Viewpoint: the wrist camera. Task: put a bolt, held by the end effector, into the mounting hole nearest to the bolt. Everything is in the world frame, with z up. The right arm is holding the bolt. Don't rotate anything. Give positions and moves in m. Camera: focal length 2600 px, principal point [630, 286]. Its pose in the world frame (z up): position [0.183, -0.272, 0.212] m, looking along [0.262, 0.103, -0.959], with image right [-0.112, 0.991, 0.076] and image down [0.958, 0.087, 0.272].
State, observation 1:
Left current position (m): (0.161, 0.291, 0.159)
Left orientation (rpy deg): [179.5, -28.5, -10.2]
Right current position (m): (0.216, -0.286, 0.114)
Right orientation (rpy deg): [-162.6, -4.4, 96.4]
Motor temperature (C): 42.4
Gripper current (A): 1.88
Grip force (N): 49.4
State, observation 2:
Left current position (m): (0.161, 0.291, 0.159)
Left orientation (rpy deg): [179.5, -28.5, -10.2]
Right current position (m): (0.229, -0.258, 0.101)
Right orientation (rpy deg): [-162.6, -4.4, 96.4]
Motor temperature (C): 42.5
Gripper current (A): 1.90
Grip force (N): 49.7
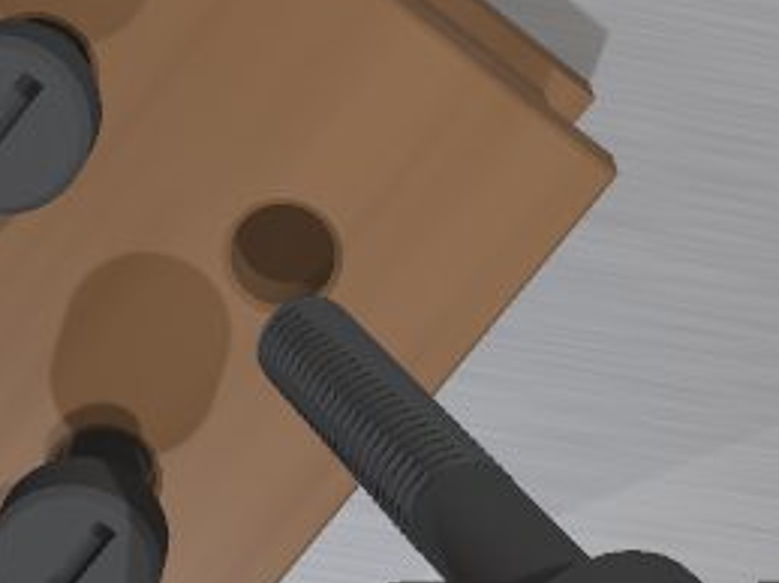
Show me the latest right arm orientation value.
[-162.6, -4.4, 96.4]
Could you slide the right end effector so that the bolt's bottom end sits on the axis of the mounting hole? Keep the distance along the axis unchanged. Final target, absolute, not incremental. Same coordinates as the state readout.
(0.233, -0.261, 0.101)
